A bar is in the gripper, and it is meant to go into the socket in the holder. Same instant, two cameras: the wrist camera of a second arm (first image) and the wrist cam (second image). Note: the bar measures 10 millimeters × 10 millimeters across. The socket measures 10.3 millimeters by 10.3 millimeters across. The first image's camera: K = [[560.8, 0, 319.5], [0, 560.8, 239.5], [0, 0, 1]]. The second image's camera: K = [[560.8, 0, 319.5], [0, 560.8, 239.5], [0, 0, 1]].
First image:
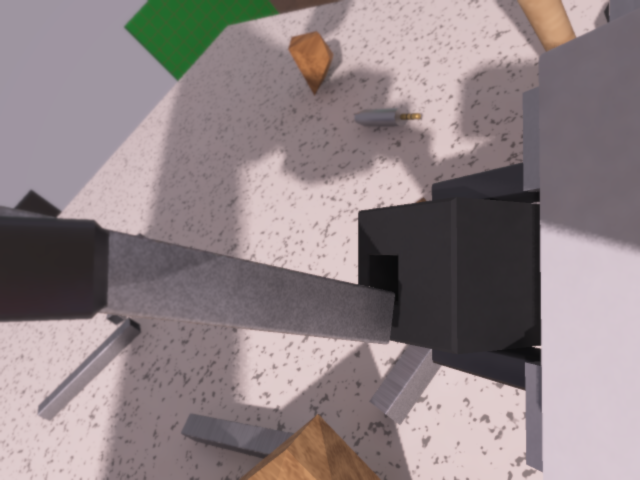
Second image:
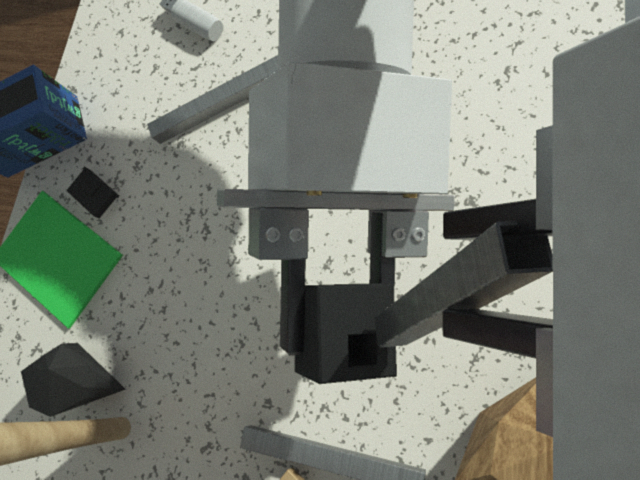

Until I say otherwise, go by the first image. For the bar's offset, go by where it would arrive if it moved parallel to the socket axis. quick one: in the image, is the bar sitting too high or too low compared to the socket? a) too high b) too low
b
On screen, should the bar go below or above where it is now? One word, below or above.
above
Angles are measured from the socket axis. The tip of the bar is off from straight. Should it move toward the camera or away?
toward
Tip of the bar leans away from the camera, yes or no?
Yes
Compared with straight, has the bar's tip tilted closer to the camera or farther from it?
Farther from the camera.
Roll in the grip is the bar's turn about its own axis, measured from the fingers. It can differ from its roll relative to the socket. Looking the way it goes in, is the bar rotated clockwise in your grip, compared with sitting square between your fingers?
No
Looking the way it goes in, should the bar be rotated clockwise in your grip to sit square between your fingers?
Yes
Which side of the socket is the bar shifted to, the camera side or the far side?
The camera side, 5.9 mm.
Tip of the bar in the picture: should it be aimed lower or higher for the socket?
higher
